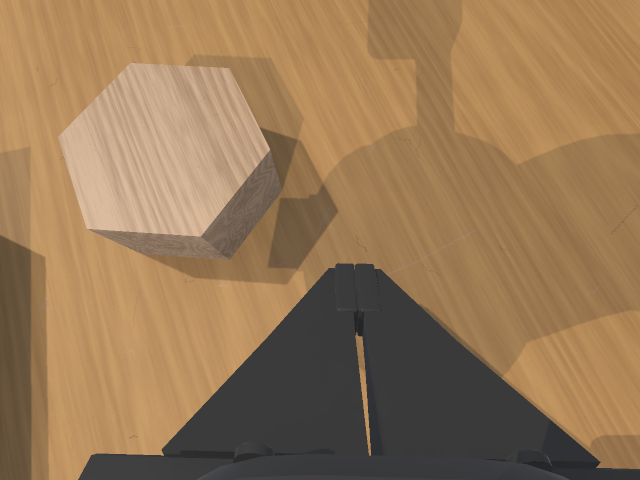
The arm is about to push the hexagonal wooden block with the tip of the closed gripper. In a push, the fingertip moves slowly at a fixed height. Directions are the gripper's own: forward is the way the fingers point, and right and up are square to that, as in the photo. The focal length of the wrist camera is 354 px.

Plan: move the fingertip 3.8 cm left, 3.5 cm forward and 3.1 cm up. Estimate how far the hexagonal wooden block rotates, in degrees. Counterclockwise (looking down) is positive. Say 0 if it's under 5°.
15

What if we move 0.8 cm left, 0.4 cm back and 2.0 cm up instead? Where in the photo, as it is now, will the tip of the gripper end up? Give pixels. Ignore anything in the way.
(329, 226)
